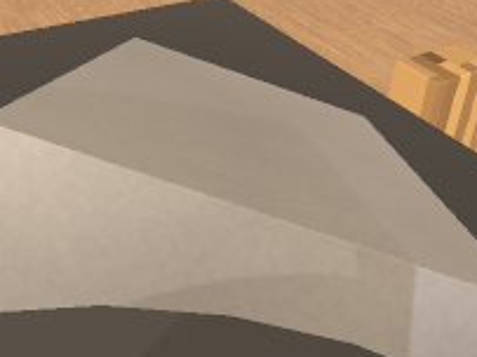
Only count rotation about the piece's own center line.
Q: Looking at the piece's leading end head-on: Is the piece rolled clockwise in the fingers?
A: no
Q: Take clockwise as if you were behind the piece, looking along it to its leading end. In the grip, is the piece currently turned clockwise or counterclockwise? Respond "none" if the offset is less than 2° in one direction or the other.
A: clockwise
